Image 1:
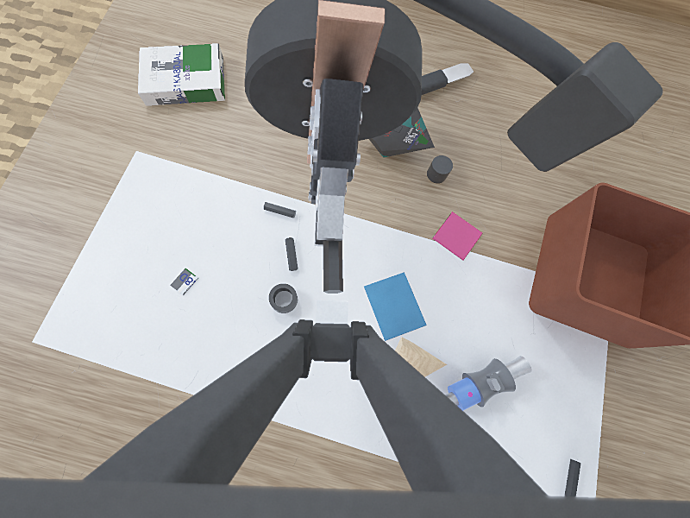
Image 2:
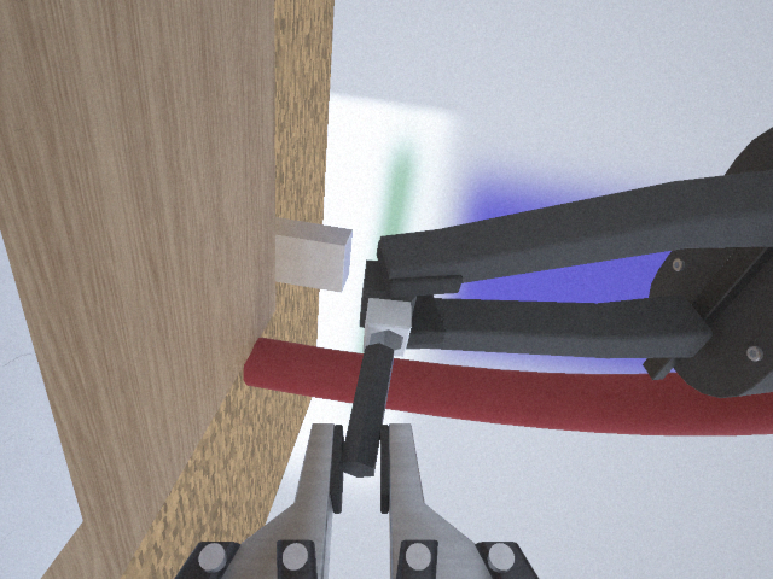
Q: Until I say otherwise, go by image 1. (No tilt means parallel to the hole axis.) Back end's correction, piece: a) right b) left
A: a

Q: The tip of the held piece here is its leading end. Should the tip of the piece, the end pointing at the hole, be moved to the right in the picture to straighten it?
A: No

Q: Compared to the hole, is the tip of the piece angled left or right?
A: Right.

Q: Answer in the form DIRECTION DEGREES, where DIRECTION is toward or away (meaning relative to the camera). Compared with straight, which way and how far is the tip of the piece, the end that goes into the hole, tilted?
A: toward 7

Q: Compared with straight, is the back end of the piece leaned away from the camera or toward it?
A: Away from the camera

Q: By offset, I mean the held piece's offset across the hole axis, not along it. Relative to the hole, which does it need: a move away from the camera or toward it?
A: toward
